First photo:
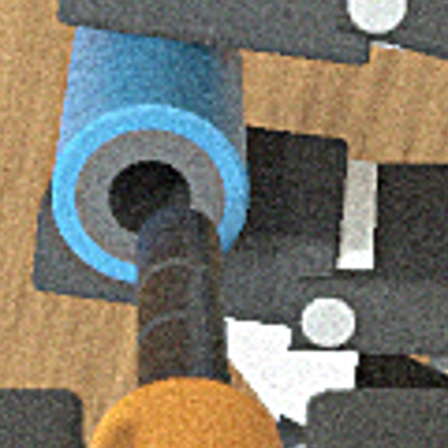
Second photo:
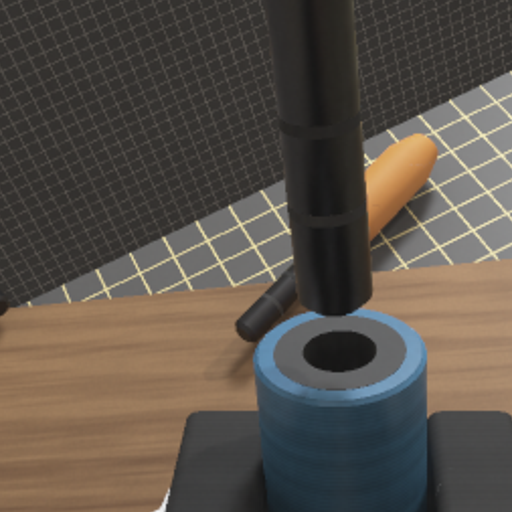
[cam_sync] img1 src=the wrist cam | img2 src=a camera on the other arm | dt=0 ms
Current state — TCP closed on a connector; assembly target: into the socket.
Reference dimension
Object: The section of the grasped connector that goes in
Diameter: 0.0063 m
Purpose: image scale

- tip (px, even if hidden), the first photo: x=178, y=238
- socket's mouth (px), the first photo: x=150, y=198
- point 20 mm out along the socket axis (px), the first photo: x=144, y=318
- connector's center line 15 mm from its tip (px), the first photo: x=182, y=339
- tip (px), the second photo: x=336, y=302
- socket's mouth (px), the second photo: x=339, y=351
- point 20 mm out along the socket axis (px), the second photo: x=329, y=142
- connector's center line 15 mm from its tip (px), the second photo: x=321, y=139
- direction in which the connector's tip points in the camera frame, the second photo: [0.07, 0.82, 0.57]
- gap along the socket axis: 7 mm
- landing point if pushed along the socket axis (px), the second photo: x=339, y=366
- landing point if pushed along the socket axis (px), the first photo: x=179, y=201

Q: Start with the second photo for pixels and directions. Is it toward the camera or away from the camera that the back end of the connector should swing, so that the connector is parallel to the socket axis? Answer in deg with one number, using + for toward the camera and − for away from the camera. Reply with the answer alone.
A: -1.5

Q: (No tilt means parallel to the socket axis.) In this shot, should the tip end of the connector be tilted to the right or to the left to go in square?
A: It should be tilted to the left.

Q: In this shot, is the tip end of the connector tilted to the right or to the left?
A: It's tilted to the right.

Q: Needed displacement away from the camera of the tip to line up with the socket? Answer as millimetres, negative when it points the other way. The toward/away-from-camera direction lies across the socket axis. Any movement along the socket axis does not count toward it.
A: 2

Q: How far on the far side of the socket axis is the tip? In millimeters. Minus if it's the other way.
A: -2

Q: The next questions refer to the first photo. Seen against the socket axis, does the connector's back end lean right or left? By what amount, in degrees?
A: 1.5 deg right
